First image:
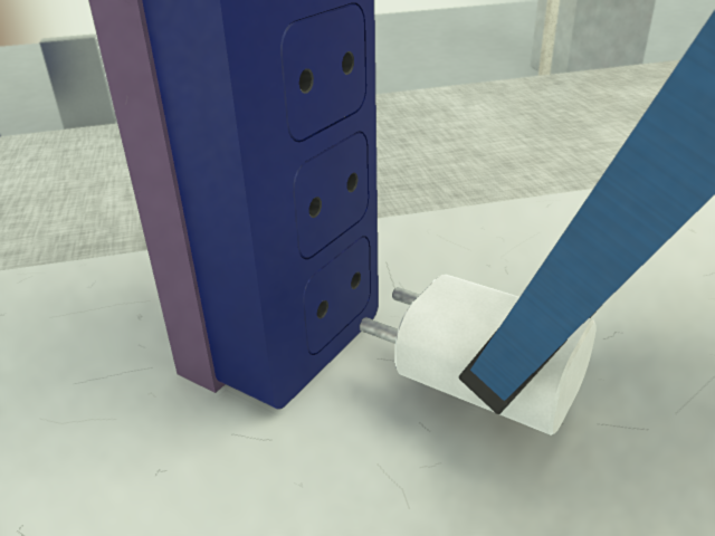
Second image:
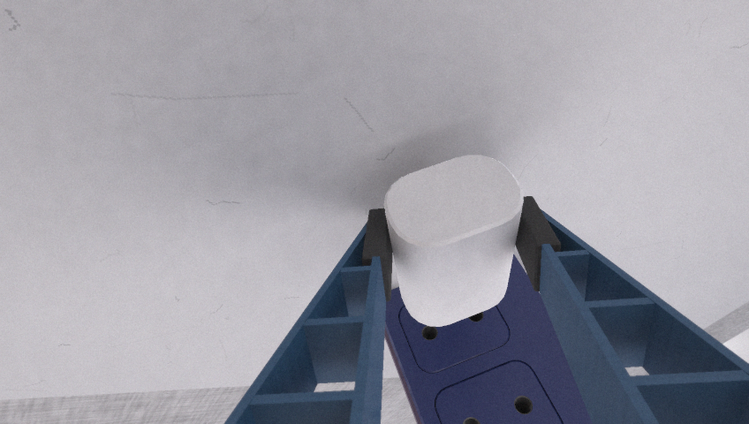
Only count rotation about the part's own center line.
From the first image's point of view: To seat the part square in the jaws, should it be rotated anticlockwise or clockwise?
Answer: Clockwise
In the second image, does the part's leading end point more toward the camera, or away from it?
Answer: Away
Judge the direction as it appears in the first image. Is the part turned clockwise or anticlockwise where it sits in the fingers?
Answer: Anticlockwise
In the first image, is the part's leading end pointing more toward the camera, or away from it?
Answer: Away
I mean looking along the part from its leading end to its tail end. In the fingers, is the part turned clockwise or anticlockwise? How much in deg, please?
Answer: 19 degrees clockwise
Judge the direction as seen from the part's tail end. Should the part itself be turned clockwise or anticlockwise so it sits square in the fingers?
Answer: Clockwise
